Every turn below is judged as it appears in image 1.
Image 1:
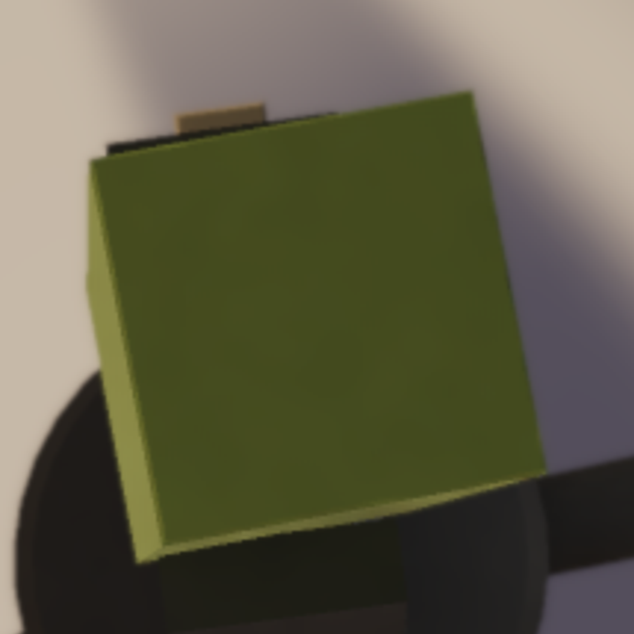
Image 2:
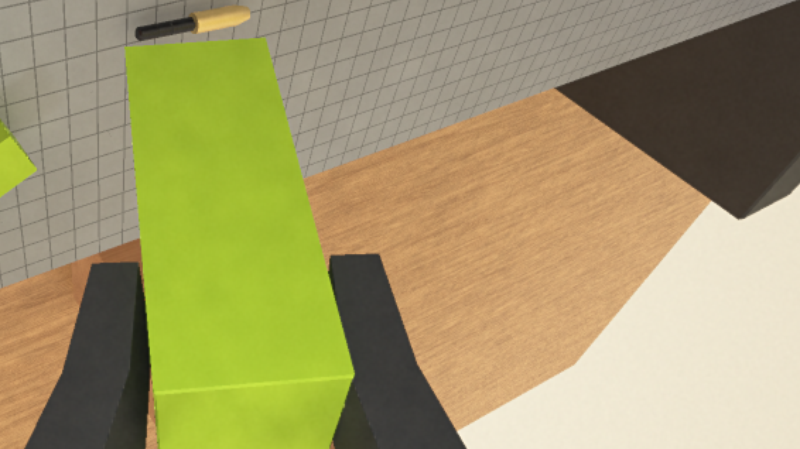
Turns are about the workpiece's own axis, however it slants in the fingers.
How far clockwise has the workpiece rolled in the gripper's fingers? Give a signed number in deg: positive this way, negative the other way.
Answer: -4
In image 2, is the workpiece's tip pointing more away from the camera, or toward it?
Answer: Away
